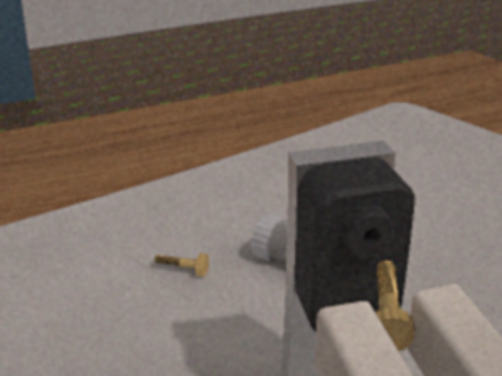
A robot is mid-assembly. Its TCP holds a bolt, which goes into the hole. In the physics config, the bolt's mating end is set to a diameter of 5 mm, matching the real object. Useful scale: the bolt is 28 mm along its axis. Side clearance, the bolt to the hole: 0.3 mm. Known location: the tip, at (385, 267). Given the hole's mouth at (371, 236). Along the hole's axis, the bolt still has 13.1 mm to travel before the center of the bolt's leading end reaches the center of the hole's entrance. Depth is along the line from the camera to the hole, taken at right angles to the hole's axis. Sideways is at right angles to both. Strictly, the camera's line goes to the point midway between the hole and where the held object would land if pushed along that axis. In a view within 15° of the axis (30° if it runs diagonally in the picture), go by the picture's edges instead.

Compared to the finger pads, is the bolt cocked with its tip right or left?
right
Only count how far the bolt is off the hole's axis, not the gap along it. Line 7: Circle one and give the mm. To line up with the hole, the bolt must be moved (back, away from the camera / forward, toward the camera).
Forward, toward the camera, 1.6 mm
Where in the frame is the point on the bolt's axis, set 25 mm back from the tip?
(390, 328)
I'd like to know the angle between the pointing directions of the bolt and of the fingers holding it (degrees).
19°
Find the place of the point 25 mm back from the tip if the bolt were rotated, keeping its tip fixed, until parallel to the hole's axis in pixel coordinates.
(421, 321)
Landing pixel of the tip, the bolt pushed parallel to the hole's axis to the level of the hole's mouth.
(369, 243)
